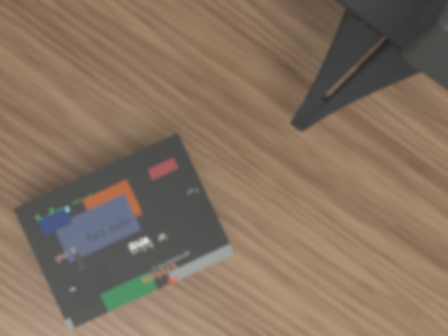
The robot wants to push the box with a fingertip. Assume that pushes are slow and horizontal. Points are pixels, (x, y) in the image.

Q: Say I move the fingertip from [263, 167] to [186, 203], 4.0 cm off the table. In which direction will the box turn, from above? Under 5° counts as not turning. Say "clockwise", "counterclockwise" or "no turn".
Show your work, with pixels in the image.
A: In the image, it goes mostly left.
The center of mass is at [121, 232].
The push's line passes through the center of mass.
Pushing left, through the center of mass, slides it with almost no turn.
Answer: no turn
